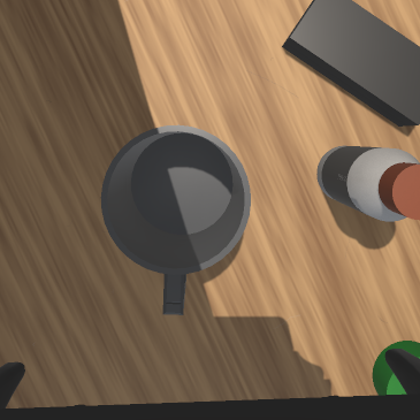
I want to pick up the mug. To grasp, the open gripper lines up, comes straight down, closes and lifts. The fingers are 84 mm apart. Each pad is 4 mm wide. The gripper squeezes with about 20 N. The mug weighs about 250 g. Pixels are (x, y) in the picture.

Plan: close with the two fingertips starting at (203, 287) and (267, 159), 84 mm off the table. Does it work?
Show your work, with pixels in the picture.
Way in: clear.
The fingers overlap it by 14 mm from their tips.
They meet a corner or a slope.
That's too steep for friction to hold.
Answer: No
